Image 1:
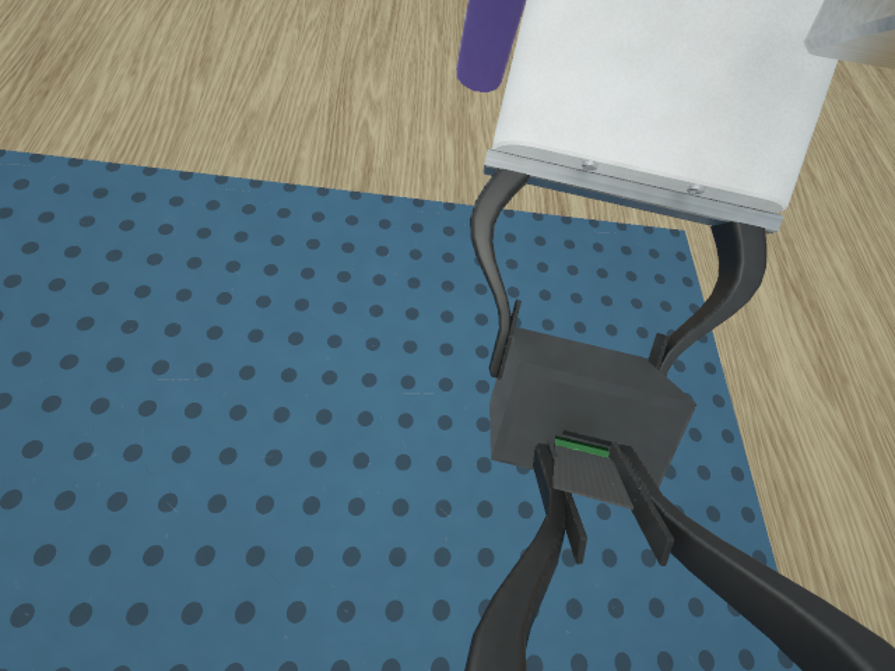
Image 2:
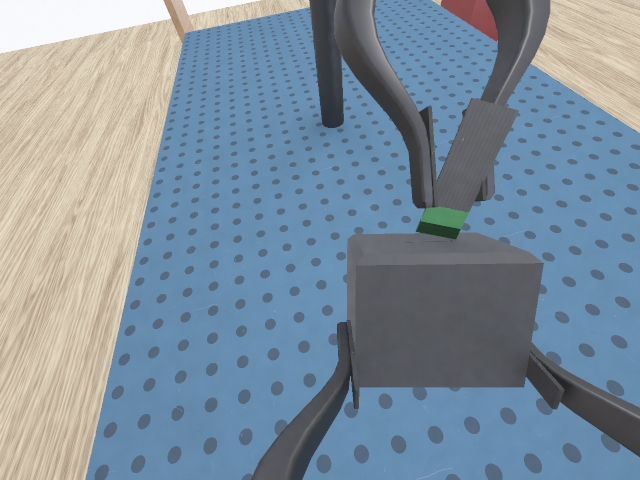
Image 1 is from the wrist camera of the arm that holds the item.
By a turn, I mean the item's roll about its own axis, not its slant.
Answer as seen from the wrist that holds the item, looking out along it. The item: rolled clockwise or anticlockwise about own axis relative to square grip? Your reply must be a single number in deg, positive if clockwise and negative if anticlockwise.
9

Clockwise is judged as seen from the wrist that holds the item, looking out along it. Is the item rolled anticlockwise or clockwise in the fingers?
Clockwise

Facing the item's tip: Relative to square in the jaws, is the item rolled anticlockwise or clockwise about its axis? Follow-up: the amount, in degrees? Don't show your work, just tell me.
Anticlockwise, 9 degrees
